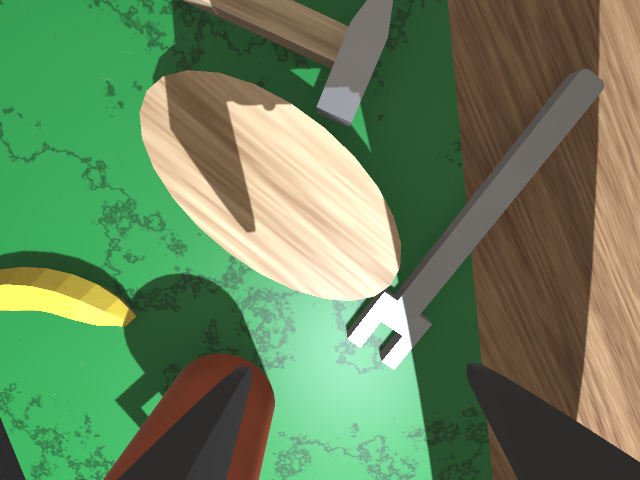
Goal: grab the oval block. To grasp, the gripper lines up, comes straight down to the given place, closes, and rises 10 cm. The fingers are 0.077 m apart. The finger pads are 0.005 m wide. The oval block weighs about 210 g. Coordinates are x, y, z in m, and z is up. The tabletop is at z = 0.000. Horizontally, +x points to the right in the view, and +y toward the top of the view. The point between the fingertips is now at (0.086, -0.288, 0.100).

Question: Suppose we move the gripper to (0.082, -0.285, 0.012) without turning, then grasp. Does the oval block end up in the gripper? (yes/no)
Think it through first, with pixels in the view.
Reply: Open fingertips: (276, 283) and (402, 280)
Their height above the table: 0.012 m
Way in: clear.
The fingers overlap it by 0.023 m from their tips.
They meet a corner or a slope.
That's too steep for friction to hold.
Answer: no

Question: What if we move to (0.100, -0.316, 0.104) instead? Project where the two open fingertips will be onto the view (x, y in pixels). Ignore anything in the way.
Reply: (291, 448) and (504, 446)

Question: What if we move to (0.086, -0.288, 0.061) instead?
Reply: (269, 325) and (433, 322)

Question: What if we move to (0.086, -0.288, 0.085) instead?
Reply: (259, 351) and (451, 348)

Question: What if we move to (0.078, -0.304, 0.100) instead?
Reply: (233, 408) and (443, 406)

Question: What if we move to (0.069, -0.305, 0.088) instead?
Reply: (219, 390) and (409, 388)

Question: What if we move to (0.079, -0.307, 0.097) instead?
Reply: (239, 410) and (442, 408)

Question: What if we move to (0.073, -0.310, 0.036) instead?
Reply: (255, 340) and (394, 338)

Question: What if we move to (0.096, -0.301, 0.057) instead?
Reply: (292, 345) and (450, 343)
